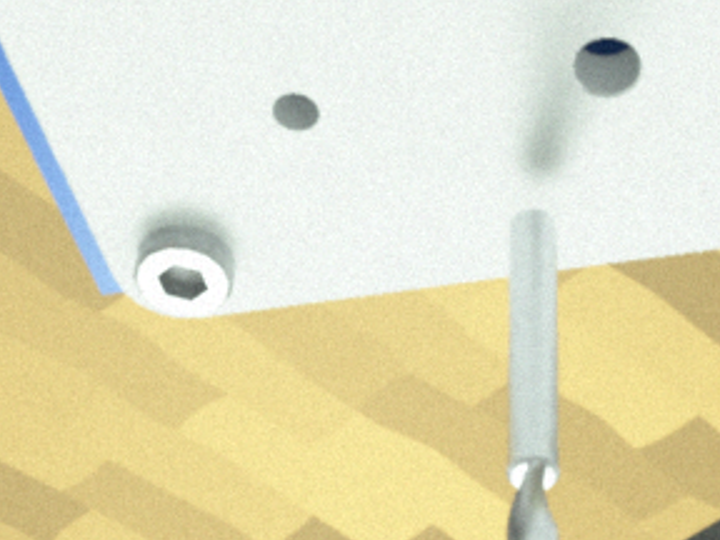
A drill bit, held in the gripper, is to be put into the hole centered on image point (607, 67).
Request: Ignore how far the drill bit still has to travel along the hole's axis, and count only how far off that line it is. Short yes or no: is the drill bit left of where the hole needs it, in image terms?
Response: Yes
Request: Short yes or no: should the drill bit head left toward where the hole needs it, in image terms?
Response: No
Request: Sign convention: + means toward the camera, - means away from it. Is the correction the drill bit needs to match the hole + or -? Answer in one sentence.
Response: The correction is +.
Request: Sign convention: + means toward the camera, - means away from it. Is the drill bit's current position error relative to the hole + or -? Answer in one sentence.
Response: The error is -.
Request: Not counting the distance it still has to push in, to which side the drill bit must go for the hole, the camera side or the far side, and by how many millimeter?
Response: To the camera side, 10.3 mm.
